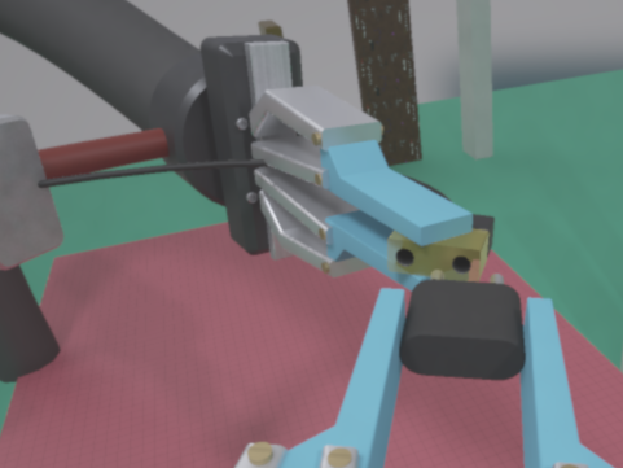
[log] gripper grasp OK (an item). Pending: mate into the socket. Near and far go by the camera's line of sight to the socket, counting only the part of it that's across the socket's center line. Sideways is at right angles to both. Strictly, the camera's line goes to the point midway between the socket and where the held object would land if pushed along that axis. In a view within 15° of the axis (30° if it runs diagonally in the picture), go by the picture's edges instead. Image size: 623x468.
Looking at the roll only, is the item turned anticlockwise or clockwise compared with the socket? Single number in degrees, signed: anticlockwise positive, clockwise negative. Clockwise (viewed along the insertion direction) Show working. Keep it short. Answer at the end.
Across its tip, its midline runs from (431, 274) to (503, 279)
Matched to the socket, that would run from (431, 274) to (503, 279)
So it's rolled about 0°
Final answer: 0
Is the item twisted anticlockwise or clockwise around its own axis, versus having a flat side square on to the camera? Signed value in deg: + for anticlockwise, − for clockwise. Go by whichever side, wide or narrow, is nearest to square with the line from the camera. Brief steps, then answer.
Across its tip, its midline runs from (431, 274) to (503, 279)
Square to the camera, that would run from (431, 274) to (503, 279)
So it's rolled about 0°
Final answer: 0
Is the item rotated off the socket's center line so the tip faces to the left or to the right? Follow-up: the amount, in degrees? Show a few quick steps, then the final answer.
Tip at (467, 277)
30 mm back along its center line: (463, 326)
If it were straight, that would be at (447, 324)
The difference has a component of 15.7 px to the right
At about 3.57 px/mm, that's 15.7 / 3.57 = 4.4 mm
Its tail end leans asin(4.4 / 30) = 8° that way, so its tip points to the left
Final answer: Left, 8°
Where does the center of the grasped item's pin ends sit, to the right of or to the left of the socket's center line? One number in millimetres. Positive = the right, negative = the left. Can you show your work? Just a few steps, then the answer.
Tip at (467, 277), socket at (432, 261)
Gap along the axis ≈ 3.0 mm
Pushed straight in, it lands at (468, 272)
Its miss has a component of 37.5 px to the right
Scale that way ≈ 3.07 px/mm
Offset = 37.5 / 3.07 = 12.2 mm
Final answer: 12.2
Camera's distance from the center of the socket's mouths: 19.9 cm
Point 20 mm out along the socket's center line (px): (417, 289)
